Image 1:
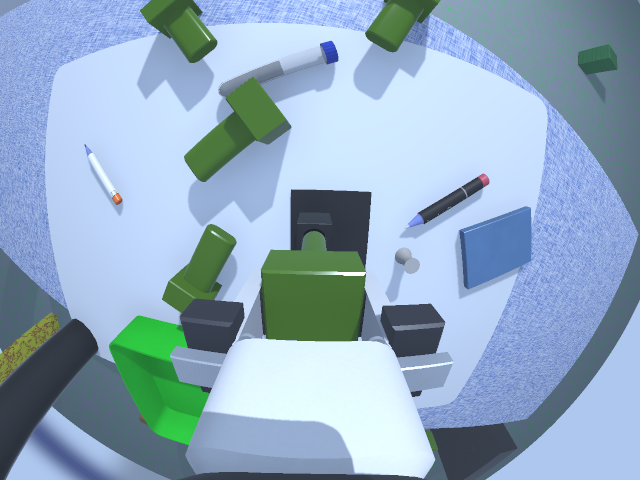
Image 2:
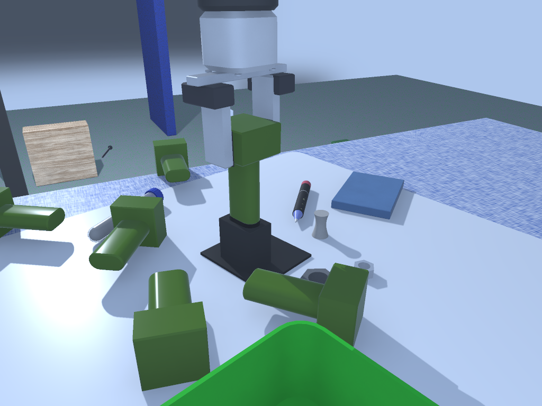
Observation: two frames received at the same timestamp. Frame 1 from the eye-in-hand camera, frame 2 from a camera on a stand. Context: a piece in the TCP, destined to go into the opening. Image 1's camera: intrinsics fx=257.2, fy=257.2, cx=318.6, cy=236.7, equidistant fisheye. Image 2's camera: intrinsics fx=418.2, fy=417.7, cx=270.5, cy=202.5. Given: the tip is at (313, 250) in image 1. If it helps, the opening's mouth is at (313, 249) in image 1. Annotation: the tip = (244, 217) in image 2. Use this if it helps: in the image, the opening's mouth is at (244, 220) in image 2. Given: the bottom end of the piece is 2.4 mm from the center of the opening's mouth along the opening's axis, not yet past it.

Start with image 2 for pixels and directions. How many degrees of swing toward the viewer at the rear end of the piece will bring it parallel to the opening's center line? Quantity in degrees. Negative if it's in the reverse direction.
0
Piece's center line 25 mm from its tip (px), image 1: (313, 264)
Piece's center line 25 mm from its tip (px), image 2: (244, 191)
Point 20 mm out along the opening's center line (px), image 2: (244, 199)
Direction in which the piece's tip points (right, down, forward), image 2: [-0.01, 0.90, 0.44]
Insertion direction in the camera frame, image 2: [-0.01, 0.90, 0.44]
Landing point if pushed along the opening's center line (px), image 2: (244, 220)
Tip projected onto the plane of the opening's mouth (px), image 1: (313, 249)
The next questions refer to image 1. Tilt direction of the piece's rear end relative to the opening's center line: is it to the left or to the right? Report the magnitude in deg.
0 deg
